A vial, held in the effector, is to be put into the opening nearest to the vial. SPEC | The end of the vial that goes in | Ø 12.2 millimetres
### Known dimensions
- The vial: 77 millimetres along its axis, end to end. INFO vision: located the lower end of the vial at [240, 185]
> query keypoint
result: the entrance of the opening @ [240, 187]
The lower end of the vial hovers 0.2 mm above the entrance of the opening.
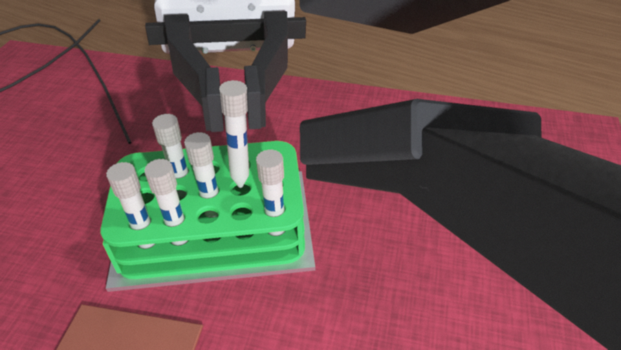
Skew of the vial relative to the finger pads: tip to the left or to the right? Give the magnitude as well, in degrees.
0°
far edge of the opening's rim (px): [239, 180]
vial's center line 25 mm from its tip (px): [238, 157]
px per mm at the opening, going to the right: 1.5
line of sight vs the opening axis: 44°
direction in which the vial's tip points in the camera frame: [-0.04, 0.71, 0.70]
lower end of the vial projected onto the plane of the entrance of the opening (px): [240, 186]
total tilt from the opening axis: 3°
